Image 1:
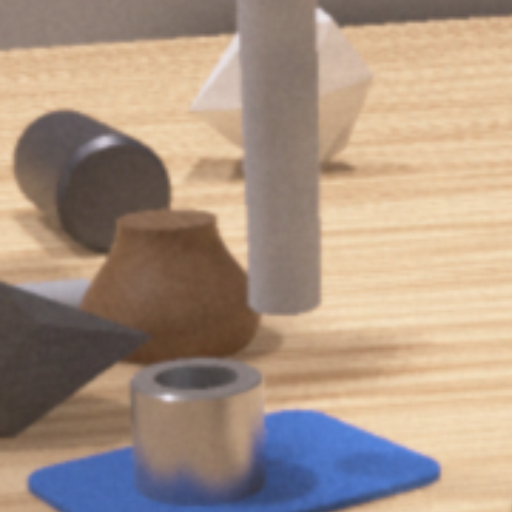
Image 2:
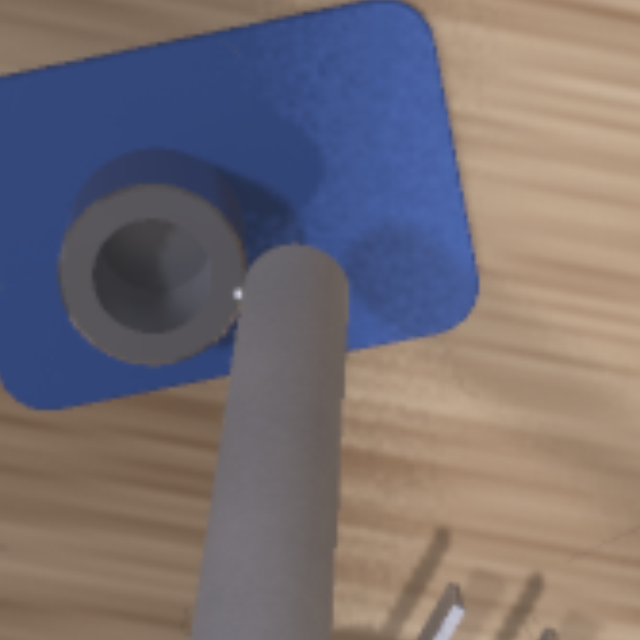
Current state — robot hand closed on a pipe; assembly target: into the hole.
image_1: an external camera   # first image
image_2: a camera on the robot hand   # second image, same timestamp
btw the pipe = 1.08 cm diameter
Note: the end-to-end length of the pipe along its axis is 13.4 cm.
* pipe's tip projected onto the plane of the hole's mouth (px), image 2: (293, 267)
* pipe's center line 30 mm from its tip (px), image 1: (279, 105)

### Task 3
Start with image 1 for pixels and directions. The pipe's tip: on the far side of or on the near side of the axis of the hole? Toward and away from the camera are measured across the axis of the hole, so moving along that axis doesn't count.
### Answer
far side

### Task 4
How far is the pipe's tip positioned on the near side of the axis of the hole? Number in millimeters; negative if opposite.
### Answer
-6
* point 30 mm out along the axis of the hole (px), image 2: (142, 366)
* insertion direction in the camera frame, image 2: [0.00, -0.31, 0.95]
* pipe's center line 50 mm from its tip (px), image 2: (271, 541)
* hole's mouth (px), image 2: (152, 276)
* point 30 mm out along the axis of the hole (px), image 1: (188, 175)

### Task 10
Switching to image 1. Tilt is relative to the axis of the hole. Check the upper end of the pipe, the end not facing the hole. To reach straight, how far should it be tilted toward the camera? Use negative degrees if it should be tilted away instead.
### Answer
-8°
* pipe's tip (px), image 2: (296, 293)
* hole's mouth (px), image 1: (196, 377)
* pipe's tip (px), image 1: (285, 301)
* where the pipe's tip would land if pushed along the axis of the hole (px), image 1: (286, 361)

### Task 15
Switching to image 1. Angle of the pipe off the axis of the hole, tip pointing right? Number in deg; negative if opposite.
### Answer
1

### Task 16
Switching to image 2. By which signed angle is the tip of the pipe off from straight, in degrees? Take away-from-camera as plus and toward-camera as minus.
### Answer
-8°

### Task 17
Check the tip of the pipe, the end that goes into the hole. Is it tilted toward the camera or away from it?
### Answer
Toward the camera
